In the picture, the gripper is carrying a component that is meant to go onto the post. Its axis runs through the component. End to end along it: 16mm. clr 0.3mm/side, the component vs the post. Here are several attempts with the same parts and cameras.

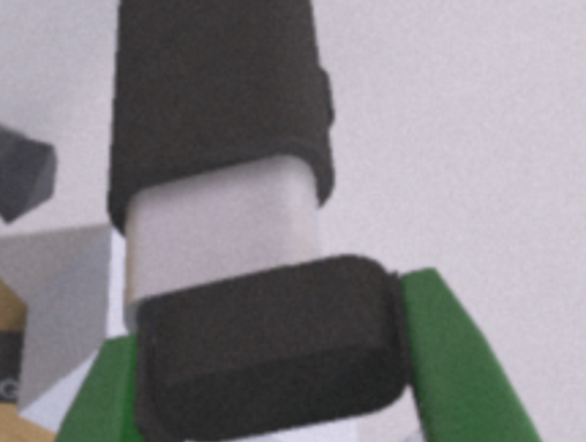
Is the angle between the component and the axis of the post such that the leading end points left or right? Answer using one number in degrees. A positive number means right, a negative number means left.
0
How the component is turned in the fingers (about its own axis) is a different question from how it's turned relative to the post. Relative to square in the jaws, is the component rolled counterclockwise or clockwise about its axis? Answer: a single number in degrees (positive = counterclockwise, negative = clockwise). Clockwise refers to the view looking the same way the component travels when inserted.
0
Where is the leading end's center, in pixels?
(273, 306)
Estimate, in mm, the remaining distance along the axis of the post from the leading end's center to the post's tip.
2 mm

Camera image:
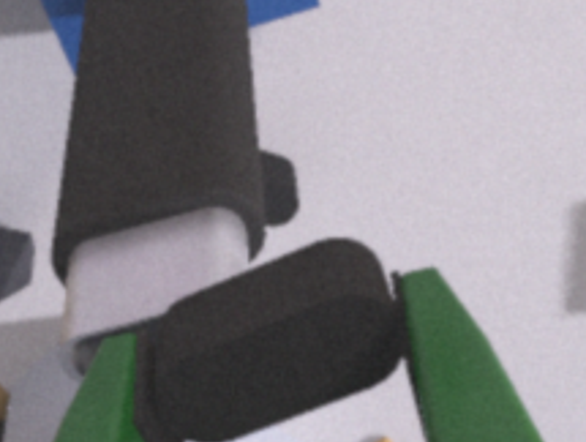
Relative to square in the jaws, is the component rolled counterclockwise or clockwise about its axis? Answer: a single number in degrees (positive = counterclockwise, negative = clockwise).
8
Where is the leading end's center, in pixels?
(270, 310)
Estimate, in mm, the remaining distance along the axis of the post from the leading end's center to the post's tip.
3 mm

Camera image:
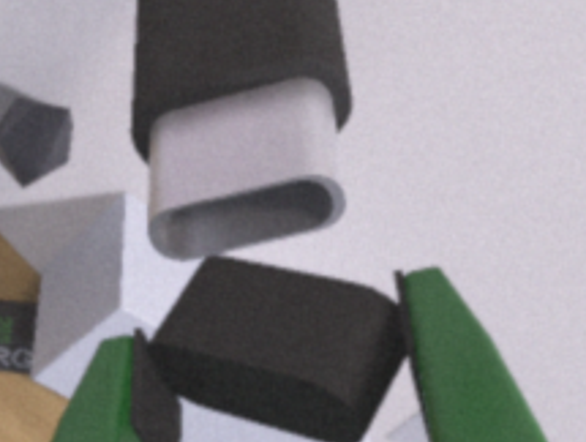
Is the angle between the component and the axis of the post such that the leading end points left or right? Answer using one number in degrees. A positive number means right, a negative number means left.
30
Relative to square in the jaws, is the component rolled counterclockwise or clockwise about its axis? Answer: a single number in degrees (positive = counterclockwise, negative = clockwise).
0
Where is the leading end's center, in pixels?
(303, 302)
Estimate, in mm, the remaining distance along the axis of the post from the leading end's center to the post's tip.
16 mm

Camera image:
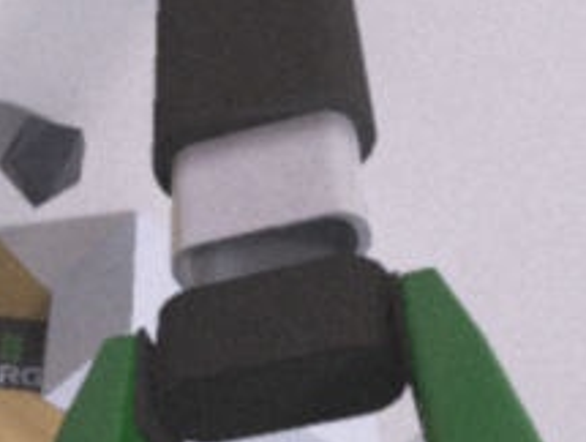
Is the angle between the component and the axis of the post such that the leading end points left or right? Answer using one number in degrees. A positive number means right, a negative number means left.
0
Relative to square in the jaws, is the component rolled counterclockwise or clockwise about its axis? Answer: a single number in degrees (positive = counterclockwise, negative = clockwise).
0
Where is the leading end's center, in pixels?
(273, 306)
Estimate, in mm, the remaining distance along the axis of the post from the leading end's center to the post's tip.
10 mm

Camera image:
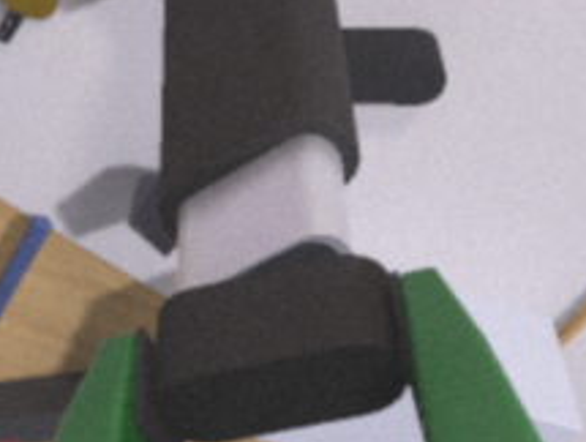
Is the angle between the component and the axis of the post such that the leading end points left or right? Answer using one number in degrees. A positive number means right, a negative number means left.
0
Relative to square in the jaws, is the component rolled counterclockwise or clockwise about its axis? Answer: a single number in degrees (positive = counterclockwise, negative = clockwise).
0
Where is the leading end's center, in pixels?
(273, 306)
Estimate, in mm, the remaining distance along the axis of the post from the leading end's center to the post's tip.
11 mm

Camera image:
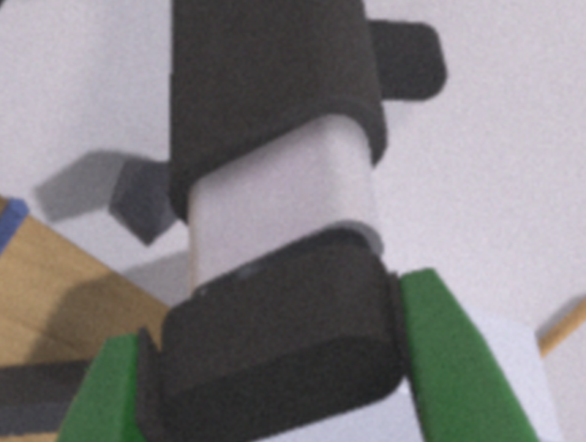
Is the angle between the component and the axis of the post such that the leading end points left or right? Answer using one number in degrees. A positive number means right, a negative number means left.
0
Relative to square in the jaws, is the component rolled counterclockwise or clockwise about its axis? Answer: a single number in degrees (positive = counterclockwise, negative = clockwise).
11
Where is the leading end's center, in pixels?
(273, 306)
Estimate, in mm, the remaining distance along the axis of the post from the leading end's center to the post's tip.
4 mm

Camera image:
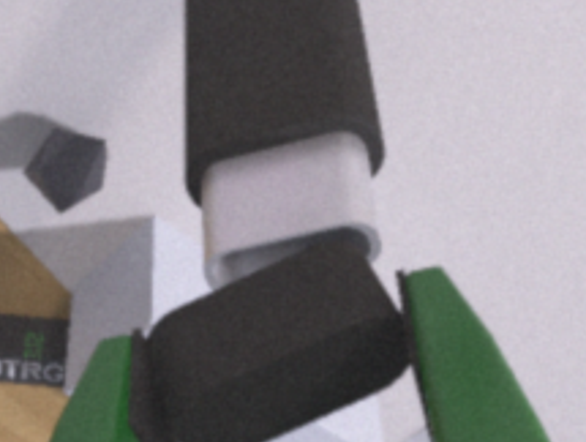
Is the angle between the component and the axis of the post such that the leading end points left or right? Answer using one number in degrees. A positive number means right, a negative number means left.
-16
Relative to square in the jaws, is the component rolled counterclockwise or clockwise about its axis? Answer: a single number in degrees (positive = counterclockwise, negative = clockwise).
0
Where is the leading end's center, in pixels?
(257, 310)
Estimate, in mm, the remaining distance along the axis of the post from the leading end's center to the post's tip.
25 mm
